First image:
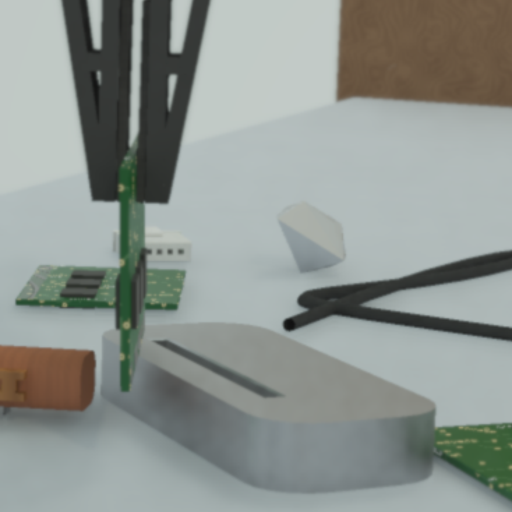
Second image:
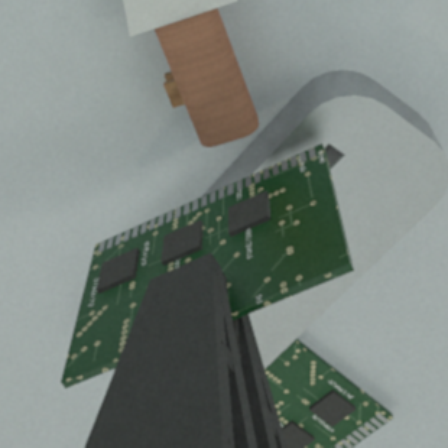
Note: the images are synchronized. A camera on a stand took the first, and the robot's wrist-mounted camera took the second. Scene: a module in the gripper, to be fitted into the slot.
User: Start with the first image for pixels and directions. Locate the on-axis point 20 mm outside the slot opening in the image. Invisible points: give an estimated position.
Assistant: (216, 258)
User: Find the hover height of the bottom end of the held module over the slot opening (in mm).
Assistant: 1.6
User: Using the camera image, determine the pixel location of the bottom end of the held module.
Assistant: (133, 358)
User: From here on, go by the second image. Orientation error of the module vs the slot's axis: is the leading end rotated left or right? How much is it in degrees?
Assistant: 2° right
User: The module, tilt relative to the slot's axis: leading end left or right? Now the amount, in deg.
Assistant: 2° right
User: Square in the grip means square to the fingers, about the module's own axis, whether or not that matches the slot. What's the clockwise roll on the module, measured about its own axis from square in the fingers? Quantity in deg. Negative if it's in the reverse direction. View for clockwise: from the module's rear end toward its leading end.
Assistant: 0
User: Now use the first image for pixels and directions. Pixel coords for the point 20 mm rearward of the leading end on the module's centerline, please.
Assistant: (133, 250)
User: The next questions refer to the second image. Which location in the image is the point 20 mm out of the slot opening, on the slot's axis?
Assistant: (256, 304)
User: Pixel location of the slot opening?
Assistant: (250, 238)
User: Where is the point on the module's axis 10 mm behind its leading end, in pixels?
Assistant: (205, 226)
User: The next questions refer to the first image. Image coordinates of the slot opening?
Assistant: (213, 365)
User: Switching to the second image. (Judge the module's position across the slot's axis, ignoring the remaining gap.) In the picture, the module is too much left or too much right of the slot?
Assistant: Too much left
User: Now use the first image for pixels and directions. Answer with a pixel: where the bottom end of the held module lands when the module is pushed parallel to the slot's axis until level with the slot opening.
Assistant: (133, 367)
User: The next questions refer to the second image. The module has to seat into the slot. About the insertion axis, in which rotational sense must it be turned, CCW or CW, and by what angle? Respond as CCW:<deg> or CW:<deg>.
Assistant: CCW:24
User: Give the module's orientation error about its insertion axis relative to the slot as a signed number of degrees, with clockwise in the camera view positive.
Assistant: 24°
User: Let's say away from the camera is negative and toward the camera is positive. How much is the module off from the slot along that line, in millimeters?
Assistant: +11.8 mm
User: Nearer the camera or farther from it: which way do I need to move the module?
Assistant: Farther from it.
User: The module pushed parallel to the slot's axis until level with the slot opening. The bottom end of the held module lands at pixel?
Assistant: (206, 193)
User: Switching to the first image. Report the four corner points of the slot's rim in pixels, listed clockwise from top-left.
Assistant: (149, 338), (166, 337), (284, 396), (265, 397)
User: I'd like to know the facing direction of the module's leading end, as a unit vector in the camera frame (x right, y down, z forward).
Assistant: [-0.03, 0.99, 0.15]
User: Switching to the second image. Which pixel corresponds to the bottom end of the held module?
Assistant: (207, 197)
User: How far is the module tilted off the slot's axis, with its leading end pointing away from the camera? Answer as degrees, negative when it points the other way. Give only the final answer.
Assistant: 1
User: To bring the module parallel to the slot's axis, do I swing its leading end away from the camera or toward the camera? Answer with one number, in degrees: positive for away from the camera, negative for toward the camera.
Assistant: -1
